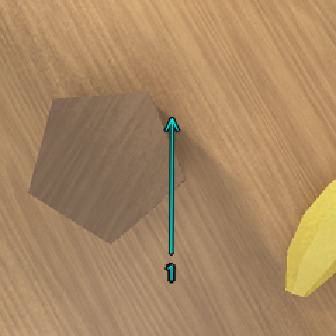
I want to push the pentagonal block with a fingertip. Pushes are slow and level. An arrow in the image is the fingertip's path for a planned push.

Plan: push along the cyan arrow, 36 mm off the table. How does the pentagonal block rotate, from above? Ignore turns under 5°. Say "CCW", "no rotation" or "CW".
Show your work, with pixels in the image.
The push goes from (171, 253) to (172, 118).
In the image, it goes mostly up.
The center of mass is at (111, 162). Projected to the push's height, it's at (107, 161).
The push's line passes right of the center of mass.
Pushing up, right of the center of mass, turns it counterclockwise.
Answer: CCW
